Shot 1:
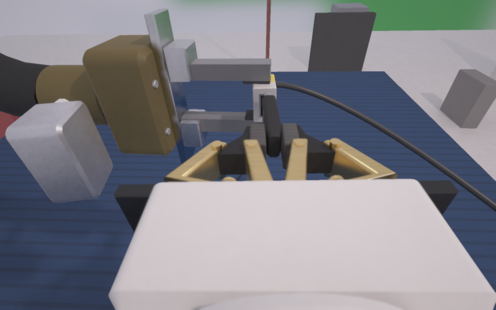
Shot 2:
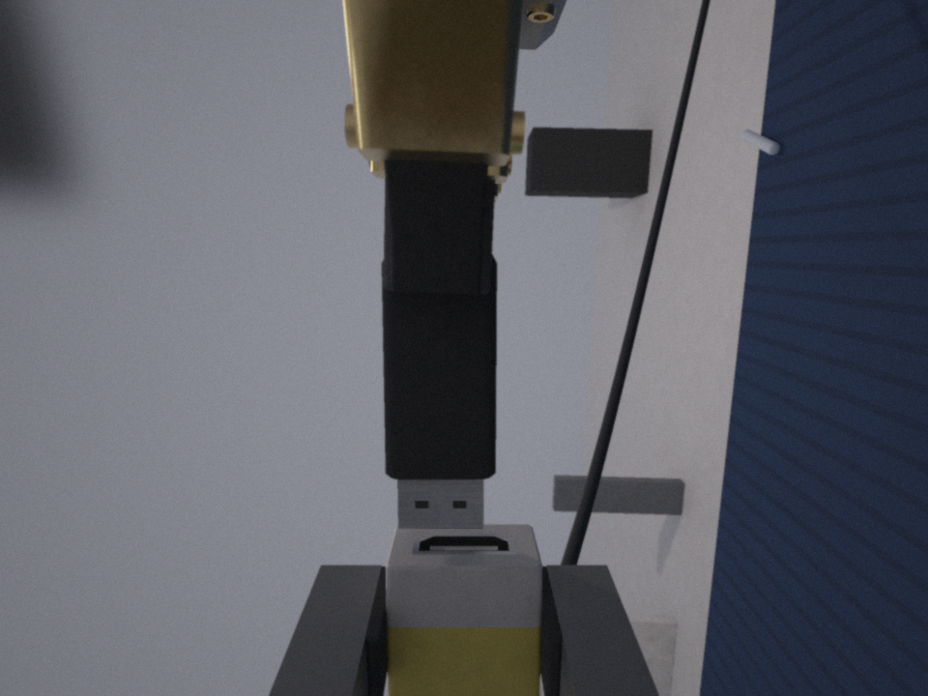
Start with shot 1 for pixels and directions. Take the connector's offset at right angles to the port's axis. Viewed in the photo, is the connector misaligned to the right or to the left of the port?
Right
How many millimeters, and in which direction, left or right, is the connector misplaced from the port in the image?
2.3 mm, right
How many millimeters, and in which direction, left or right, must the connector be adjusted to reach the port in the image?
2.3 mm, left
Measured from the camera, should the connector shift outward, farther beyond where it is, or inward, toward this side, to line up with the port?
Outward
